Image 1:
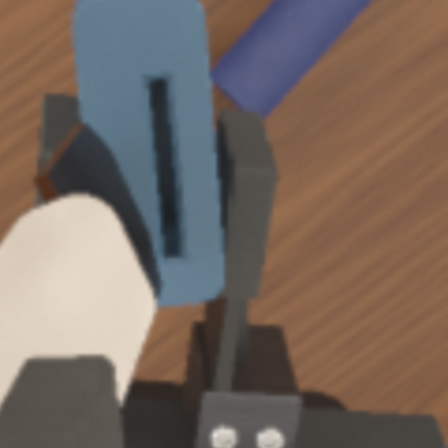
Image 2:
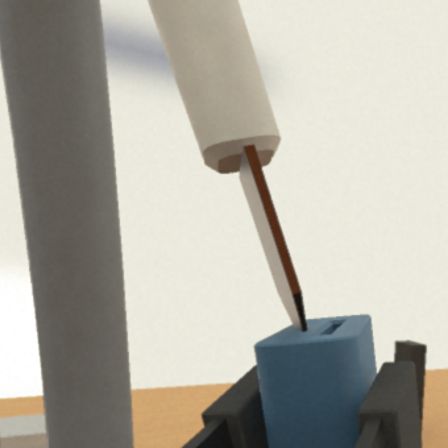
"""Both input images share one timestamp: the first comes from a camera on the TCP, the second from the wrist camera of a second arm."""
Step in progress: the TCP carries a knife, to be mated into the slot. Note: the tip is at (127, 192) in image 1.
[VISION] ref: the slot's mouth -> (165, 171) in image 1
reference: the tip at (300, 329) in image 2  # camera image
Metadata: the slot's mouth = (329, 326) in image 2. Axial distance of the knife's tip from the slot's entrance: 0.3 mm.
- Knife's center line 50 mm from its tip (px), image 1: (61, 315)
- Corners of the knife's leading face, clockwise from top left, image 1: (104, 150), (110, 148), (150, 232), (144, 235)
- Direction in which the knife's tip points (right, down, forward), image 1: [0.09, -0.38, 0.92]
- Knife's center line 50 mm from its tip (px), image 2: (218, 78)
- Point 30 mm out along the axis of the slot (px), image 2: (312, 184)
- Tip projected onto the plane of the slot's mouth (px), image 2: (300, 330)
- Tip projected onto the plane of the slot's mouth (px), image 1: (127, 191)

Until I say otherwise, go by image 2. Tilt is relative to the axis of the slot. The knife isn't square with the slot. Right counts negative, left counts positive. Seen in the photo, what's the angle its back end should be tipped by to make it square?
-10°

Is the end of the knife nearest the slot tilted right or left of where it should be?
right

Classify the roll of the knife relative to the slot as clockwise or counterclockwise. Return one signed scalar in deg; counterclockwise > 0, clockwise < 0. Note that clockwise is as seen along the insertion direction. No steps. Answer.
19

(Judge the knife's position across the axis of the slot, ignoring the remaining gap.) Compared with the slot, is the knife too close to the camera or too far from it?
Too close

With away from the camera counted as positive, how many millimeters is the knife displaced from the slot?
-1.4 mm

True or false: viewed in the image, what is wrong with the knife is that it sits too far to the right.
False

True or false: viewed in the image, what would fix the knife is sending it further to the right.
True

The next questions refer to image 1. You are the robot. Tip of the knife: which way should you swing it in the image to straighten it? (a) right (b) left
b
